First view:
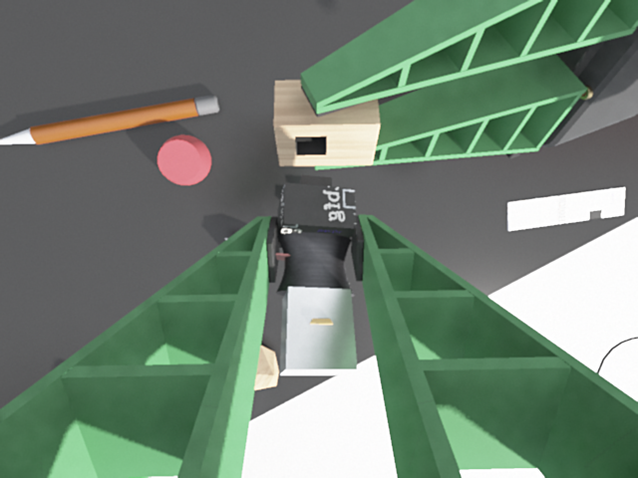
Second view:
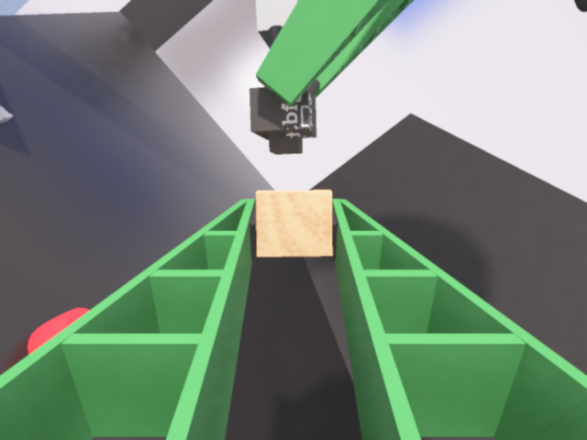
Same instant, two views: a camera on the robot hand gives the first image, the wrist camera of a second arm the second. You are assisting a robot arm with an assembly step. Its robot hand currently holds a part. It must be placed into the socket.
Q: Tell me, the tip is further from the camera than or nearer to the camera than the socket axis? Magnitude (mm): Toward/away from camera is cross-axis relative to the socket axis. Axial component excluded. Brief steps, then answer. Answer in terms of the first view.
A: The first view: tip at [313, 183], socket at [311, 146]
The second view: tip at [286, 153], socket at [295, 190]
Let g be the gap along the axis, d the offset away from the first view's camera, and s the offset to the right in the first view
s ≈ 0.6 mm
In the first view it looks 10.0 mm out along the axis: 0.8 g + 0.6 d = 10.0
In the second view it looks -2.3 mm across the axis (right is positive): -1.0 d + 0.02 s = -2.3
Solving: g = 10.8 mm, d = 2.3 mm
Answer: further, 2.3 mm
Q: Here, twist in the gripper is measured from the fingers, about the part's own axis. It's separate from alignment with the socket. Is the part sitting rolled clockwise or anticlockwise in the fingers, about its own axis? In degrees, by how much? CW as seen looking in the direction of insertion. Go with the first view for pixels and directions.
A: clockwise, 12°
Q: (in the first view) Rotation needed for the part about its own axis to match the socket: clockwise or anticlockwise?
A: anticlockwise
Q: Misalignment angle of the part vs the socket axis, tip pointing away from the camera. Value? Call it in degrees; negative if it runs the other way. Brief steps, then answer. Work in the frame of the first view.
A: Tip at [313, 183]
30 mm back along its center line: [315, 289]
If it were straight, that would be at [315, 288]
The difference has a component of 0.8 px further from the camera
At about 1.24 px/mm, that's 0.8 / 1.24 = 0.6 mm
Its back end leans asin(0.6 / 30) = 1° that way, so its tip points nearer to the camera
Answer: -1
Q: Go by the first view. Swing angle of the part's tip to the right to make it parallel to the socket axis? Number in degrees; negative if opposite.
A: 0
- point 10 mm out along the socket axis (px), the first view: [311, 176]
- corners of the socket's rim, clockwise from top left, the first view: [294, 136], [327, 136], [326, 155], [296, 155]
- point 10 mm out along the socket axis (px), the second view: [294, 155]
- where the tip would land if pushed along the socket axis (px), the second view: [286, 191]
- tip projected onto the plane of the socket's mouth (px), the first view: [313, 151]
